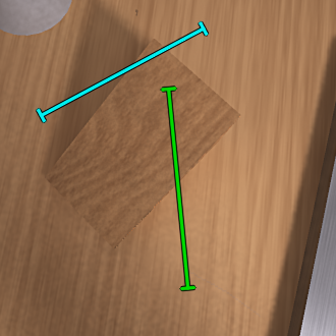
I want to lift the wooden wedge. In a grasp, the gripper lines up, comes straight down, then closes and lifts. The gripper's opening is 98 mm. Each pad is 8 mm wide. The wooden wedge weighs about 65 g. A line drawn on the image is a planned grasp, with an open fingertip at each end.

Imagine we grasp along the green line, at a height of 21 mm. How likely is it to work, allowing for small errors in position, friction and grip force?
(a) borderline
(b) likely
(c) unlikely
c
